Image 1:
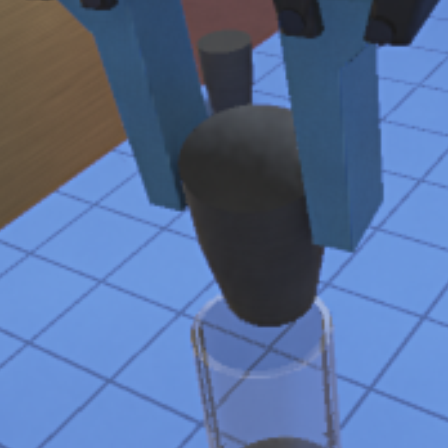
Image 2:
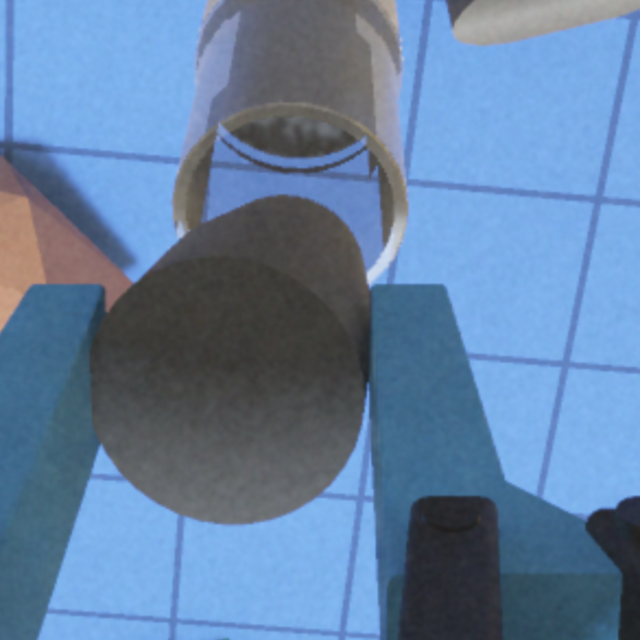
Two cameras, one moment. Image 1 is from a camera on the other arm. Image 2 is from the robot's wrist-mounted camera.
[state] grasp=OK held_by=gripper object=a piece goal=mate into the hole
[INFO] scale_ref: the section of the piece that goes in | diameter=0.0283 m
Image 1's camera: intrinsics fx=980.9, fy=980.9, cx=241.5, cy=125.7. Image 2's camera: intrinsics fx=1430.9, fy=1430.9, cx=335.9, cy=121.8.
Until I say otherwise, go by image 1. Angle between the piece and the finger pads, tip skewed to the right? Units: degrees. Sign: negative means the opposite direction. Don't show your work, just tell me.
-7
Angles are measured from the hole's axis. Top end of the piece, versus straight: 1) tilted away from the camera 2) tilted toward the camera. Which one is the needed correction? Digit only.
1
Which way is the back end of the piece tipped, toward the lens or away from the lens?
Toward the lens
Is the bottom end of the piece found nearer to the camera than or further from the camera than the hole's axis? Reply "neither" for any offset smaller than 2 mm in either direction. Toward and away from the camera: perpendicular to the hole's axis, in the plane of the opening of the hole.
further
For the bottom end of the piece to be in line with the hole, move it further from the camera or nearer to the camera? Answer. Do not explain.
nearer
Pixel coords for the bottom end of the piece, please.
(270, 288)
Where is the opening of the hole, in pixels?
(261, 326)
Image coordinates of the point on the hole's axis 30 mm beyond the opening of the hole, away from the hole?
(248, 219)
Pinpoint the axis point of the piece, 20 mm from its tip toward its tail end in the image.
(263, 232)
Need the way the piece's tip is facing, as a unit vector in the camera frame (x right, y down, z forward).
[0.10, 0.72, 0.69]
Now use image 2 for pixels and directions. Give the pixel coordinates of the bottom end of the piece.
(285, 271)
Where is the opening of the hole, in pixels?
(290, 212)
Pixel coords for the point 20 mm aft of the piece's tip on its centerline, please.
(261, 319)
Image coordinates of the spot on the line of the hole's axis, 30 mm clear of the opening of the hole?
(283, 328)
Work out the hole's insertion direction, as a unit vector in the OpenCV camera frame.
[0.00, -0.41, 0.91]
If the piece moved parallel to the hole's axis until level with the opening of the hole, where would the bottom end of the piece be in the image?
(287, 245)
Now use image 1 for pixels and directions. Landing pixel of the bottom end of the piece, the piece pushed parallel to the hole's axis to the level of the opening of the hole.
(273, 312)
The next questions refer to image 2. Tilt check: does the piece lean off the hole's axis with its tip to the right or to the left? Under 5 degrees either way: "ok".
right
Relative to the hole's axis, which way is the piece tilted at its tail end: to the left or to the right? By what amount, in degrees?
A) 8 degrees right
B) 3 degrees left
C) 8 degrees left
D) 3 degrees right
C
